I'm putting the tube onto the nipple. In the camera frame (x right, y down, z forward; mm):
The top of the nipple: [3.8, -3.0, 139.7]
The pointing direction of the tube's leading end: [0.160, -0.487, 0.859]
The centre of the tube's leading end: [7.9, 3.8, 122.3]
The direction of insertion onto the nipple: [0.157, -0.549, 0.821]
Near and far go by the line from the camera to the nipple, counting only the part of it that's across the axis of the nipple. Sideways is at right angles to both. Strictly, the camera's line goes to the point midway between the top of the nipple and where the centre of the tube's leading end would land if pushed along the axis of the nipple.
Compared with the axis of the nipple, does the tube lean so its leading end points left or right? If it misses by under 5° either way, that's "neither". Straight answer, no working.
neither
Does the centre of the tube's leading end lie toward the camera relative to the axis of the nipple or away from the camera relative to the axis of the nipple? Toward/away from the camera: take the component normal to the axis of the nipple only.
Toward
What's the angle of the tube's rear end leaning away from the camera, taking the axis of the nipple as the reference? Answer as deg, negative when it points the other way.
-4
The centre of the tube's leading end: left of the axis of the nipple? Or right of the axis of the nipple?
Right
